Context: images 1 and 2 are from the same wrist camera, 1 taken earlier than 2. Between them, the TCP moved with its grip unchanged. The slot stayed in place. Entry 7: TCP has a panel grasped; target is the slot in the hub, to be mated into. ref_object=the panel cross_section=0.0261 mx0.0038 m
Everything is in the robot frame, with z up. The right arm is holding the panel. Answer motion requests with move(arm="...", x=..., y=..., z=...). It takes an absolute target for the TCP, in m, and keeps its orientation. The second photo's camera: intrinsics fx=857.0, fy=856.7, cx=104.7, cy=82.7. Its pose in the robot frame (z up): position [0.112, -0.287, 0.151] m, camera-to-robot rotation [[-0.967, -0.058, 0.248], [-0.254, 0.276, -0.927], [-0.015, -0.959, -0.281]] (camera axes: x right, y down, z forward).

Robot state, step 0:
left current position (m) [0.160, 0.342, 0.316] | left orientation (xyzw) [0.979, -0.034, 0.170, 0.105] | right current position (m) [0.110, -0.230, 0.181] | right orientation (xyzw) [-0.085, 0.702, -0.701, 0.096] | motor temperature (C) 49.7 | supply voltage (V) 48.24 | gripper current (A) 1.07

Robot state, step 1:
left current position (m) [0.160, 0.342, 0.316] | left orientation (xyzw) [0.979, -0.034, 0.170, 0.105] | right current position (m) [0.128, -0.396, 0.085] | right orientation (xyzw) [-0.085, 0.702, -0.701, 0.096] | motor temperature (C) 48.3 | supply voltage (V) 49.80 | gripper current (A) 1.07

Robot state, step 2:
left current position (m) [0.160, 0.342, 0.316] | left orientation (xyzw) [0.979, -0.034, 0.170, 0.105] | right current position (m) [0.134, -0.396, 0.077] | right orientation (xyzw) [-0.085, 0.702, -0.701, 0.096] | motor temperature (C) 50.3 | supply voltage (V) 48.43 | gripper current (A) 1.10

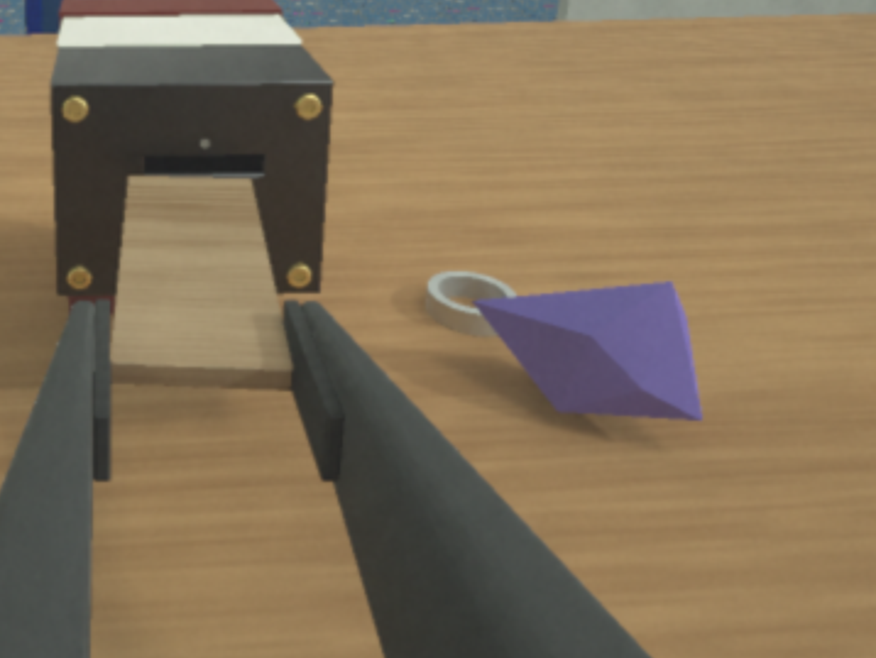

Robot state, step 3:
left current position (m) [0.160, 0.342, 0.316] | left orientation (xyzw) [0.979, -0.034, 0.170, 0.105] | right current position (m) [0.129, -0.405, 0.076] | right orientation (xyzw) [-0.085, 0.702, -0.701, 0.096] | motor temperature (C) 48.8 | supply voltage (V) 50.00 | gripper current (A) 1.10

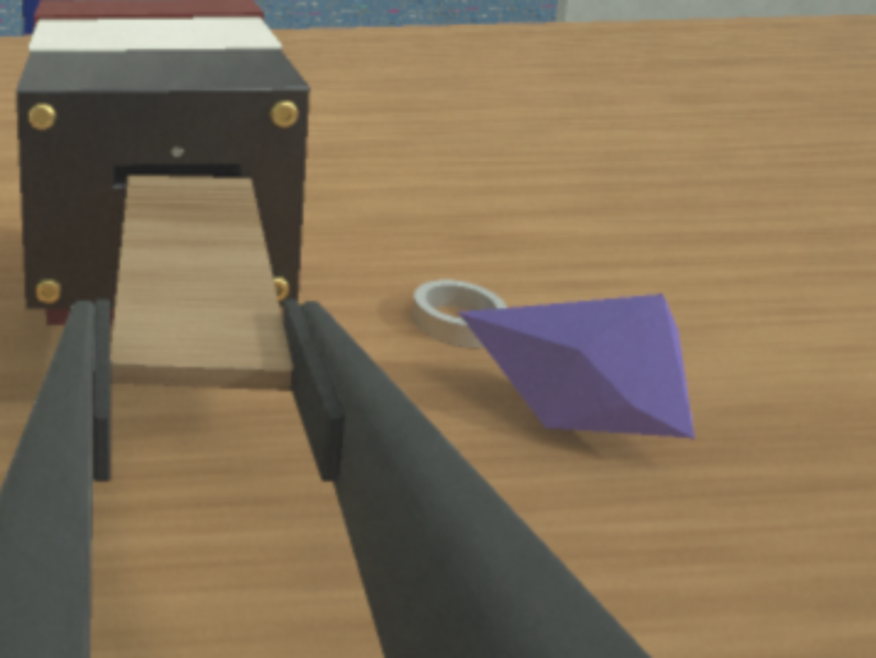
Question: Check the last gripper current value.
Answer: 1.10 A
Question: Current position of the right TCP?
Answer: [0.129, -0.405, 0.076]
